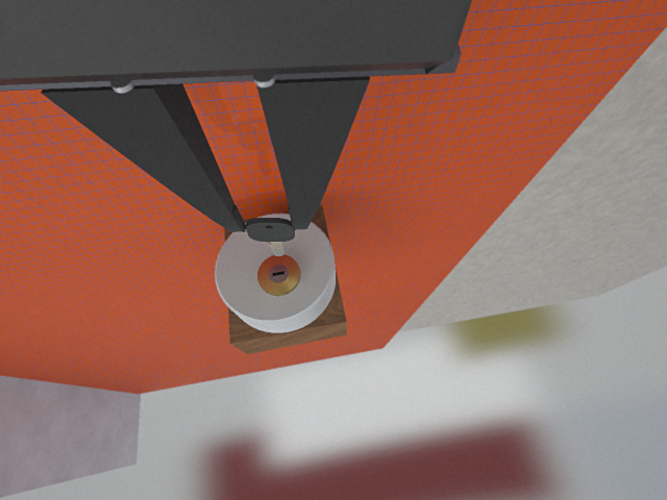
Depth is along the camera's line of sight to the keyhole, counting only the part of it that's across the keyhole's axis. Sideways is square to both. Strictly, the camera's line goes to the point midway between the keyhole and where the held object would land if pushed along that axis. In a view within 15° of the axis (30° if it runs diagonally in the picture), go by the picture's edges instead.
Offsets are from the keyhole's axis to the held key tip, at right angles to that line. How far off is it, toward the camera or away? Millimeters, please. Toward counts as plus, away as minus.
-2.8 mm
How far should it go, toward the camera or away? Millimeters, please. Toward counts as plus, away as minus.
+2.8 mm
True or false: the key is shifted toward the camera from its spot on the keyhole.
False
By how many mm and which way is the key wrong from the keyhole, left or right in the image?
5.1 mm right
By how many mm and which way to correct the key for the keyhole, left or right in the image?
5.1 mm left
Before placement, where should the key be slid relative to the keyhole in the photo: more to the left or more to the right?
It should be slid more to the left.
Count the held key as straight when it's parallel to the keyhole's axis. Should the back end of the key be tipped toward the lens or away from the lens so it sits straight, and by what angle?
Away from the lens, 8°
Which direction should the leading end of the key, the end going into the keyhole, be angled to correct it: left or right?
right
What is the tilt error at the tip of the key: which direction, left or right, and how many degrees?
Left, 2°
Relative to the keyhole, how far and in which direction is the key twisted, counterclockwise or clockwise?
It's twisted 9° clockwise.
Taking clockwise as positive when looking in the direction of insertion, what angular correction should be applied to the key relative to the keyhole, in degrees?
-9°
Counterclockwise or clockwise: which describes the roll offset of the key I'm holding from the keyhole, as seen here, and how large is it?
Clockwise, 9°.
